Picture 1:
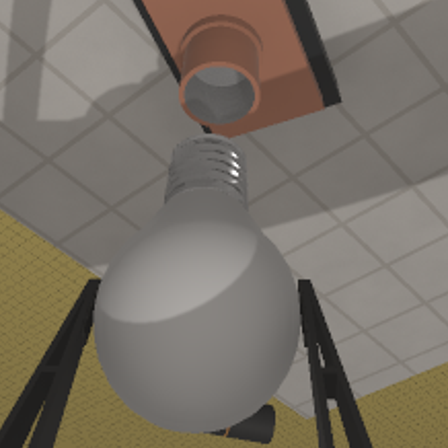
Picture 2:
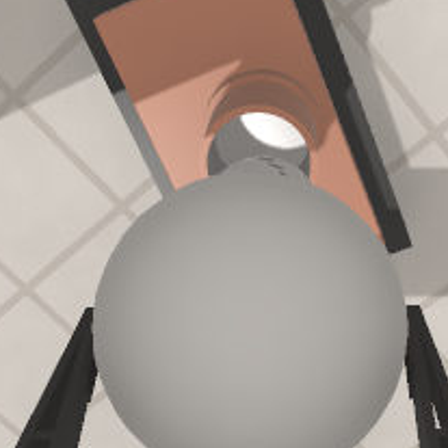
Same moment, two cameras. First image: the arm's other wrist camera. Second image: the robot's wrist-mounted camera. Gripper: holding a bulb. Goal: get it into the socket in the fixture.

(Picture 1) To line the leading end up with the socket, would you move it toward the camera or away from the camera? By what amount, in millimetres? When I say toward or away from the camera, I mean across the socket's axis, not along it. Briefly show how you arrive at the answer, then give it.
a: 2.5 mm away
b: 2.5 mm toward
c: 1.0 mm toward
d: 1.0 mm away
Picture 1: leading end at (208, 161), socket at (219, 96)
Picture 2: leading end at (263, 210), socket at (258, 164)
Let g be the gap along the axis, d the offset away from picture 1's camera, and s the offset to the right in picture 1
s ≈ -2.2 mm
In picture 1 it looks 21.7 mm out along the axis: 0.58 g + 0.82 d + 0.01 s = 21.7
In picture 2 it looks 9.7 mm out along the axis: 0.3 g - 0.95 d + 0.07 s = 9.7
Solving: g = 36.0 mm, d = 1.0 mm
So: c
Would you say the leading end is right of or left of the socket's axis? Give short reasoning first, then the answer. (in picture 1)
Leading end at (208, 161), socket at (219, 96)
Gap along the axis ≈ 36.2 mm
Pushed straight in, it lands at (213, 97)
Its miss has a component of 5.8 px left
Scale that way ≈ 2.64 px/mm
Offset = 5.8 / 2.64 = 2.2 mm
So: left
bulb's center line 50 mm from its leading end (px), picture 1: (199, 290)
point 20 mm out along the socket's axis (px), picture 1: (217, 129)
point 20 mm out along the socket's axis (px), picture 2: (255, 189)
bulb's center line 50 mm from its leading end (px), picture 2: (253, 310)
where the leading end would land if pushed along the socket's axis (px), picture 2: (267, 161)
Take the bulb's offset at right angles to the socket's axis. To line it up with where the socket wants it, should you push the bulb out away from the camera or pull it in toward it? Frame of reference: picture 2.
Push out
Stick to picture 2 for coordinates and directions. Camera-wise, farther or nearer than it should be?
Nearer
